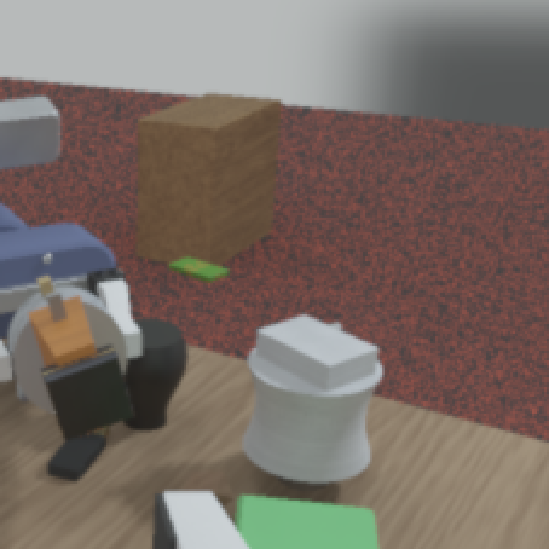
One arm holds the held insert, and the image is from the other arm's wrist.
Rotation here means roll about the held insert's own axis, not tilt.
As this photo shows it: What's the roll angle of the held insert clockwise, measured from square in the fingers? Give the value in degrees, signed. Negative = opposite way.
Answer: -13
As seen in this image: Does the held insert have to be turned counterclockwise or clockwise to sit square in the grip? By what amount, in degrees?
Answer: 13° clockwise
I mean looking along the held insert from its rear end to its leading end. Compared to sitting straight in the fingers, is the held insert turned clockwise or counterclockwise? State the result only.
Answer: Clockwise
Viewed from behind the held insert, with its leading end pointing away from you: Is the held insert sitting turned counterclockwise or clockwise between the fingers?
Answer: Clockwise
